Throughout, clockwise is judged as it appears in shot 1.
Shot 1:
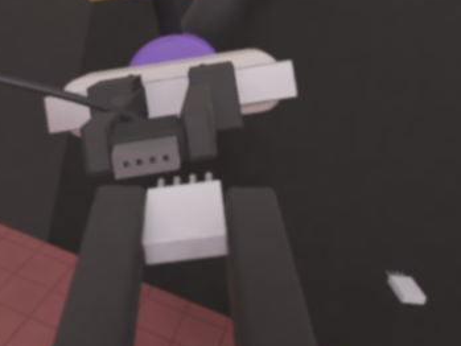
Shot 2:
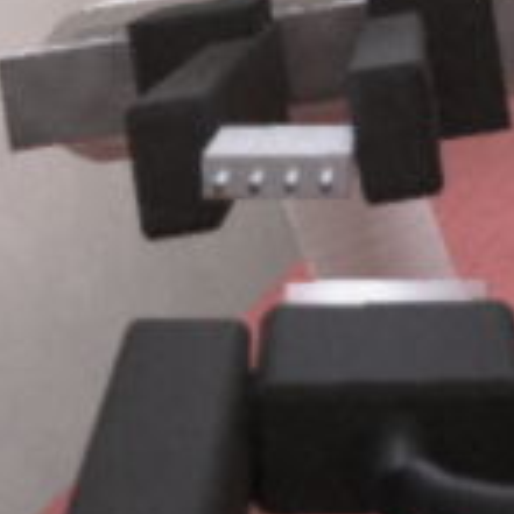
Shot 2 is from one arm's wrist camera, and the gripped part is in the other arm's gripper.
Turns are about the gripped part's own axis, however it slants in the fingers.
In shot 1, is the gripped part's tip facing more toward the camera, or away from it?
Away
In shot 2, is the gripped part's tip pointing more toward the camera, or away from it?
Toward
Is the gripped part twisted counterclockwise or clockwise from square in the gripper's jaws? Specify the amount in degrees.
Counterclockwise, 8°
